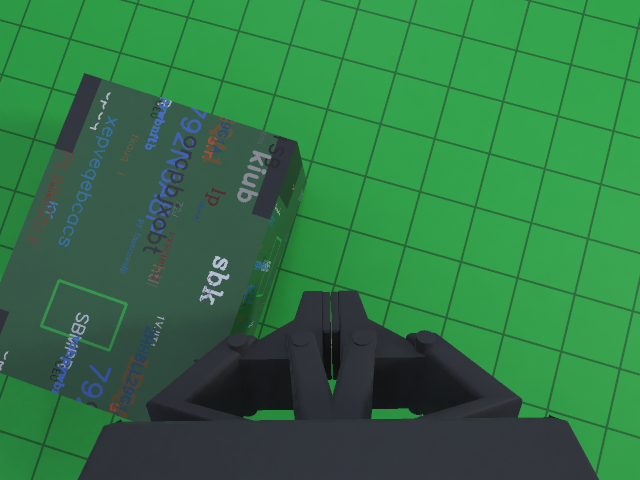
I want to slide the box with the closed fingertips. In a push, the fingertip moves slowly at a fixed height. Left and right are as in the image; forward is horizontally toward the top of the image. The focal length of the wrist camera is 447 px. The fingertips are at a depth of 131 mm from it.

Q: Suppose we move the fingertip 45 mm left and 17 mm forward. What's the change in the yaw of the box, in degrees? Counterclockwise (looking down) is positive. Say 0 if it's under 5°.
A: 0
